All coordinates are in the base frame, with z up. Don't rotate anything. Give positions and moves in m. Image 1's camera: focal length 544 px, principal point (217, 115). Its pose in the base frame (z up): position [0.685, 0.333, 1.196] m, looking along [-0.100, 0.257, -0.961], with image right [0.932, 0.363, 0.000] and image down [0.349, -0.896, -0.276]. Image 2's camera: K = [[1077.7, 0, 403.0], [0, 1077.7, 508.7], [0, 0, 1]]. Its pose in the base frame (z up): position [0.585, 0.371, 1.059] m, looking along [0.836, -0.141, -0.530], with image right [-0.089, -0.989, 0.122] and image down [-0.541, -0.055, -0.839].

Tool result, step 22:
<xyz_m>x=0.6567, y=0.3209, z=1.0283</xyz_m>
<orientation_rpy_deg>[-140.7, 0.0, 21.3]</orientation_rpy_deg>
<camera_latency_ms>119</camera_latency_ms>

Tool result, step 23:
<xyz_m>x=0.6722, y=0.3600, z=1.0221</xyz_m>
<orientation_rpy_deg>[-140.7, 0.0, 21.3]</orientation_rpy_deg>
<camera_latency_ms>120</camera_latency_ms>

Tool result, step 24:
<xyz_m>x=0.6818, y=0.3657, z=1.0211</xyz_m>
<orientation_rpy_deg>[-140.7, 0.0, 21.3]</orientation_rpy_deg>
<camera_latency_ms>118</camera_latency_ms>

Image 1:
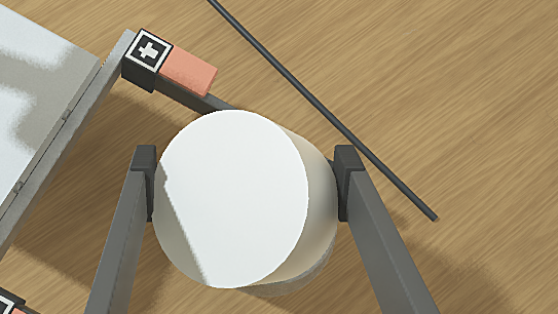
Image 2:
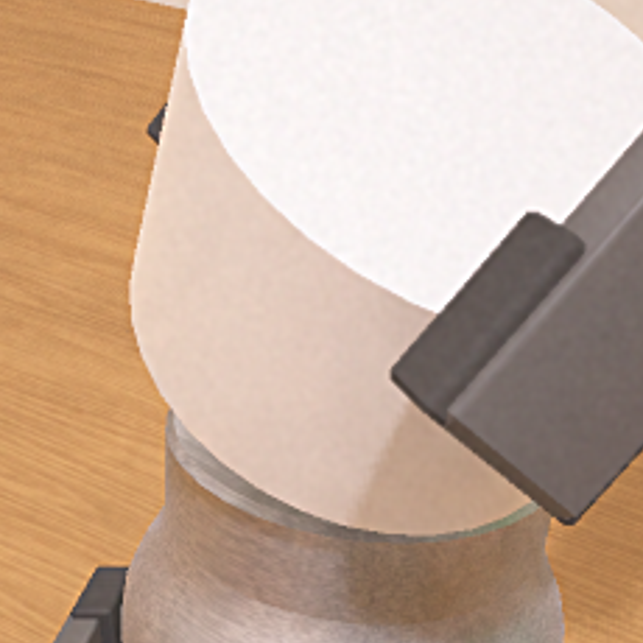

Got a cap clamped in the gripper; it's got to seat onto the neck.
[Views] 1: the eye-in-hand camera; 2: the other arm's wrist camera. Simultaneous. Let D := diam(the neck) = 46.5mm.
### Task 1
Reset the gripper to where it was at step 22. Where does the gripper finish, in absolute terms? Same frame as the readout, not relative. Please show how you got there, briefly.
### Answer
Now at x=0.6818, y=0.3657, z=1.0211
Move by x=-0.0251, y=-0.0448, z=0.0072
x: 0.6818 - 0.0251 = 0.6567
y: 0.3657 - 0.0448 = 0.3209
z: 1.0211 + 0.0072 = 1.0283
So: x=0.6567, y=0.3209, z=1.0283
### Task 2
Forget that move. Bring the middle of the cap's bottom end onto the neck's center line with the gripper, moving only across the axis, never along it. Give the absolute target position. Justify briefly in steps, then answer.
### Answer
Now at x=0.6818, y=0.3657, z=1.0211
Move by x=0.0043, y=-0.0015, z=0.0000
x: 0.6818 + 0.0043 = 0.6861
y: 0.3657 - 0.0015 = 0.3642
z: 1.0211 + 0.0000 = 1.0211
So: x=0.6861, y=0.3642, z=1.0211
